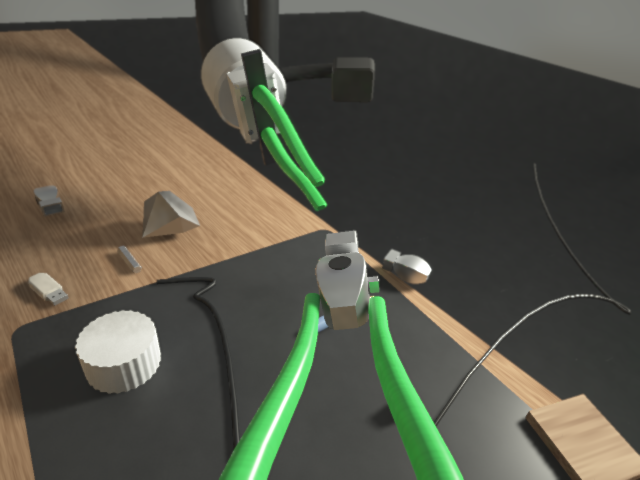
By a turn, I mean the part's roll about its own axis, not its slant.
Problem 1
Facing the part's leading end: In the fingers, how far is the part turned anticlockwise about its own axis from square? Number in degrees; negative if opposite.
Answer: -11
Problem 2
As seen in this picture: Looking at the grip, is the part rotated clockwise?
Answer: no
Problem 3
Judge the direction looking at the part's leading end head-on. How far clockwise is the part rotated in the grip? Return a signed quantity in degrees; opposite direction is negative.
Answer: 11
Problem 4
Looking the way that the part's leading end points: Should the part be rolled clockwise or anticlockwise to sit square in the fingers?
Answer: clockwise
